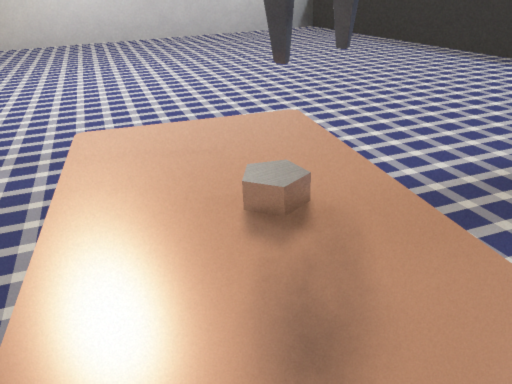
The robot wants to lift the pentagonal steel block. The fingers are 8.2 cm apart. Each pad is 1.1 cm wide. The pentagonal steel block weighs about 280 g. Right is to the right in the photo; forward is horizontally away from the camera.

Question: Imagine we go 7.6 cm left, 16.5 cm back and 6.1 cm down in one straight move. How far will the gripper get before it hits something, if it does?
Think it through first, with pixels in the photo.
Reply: Path of the gripper's tip: (314, 55) to (211, 219)
Height above the table: 8.7 cm to 2.6 cm
Nothing is in the way.
Answer: All the way
